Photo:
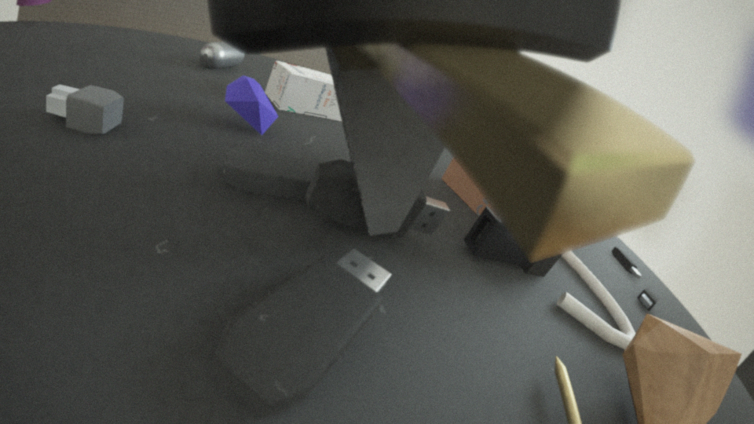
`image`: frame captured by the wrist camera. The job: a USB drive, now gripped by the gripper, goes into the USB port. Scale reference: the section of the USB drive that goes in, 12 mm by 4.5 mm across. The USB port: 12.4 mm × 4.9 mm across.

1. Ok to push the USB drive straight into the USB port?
Not yet. Roll the USB drive 5 degrees anticlockwise, as seen from its back end. Then push it straight in.
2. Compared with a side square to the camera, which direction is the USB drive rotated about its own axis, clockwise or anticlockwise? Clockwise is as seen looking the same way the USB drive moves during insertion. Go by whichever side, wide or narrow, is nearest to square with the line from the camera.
clockwise
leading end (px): (438, 219)
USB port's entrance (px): (479, 230)
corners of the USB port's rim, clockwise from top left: (485, 214), (491, 221), (474, 246), (468, 238)
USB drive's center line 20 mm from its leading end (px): (390, 205)
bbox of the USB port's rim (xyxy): [468, 214, 491, 246]
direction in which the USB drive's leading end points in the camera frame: [0.88, 0.23, 0.42]
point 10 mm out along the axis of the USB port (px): (460, 225)
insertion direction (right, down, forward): [0.89, 0.23, 0.39]
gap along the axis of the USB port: 20.5 mm
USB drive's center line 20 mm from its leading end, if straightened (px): (389, 205)
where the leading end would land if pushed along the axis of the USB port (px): (479, 230)
